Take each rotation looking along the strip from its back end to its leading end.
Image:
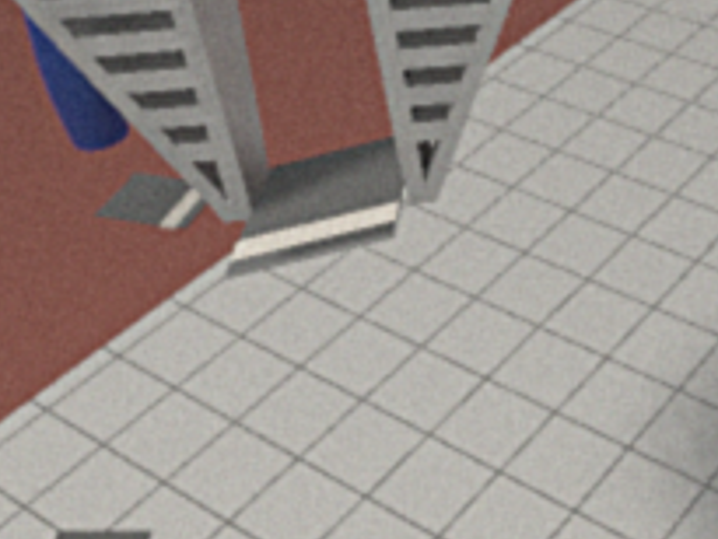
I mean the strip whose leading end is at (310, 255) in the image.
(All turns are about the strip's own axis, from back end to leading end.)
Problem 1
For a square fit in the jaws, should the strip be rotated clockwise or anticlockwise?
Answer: Anticlockwise
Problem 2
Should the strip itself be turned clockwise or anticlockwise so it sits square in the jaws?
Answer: Anticlockwise
